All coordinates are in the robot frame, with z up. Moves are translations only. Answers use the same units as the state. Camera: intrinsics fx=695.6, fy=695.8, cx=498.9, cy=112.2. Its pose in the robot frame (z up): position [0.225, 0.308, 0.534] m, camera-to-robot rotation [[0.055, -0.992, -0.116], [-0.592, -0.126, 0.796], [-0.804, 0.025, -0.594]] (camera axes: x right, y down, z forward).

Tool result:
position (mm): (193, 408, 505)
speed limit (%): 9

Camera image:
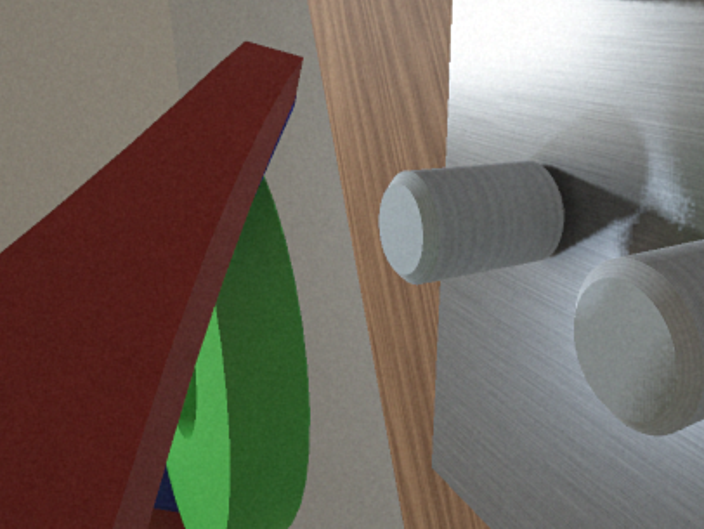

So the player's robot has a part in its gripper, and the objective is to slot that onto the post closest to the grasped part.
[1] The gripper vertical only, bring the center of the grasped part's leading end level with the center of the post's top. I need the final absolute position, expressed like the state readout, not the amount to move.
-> (193, 408, 473)
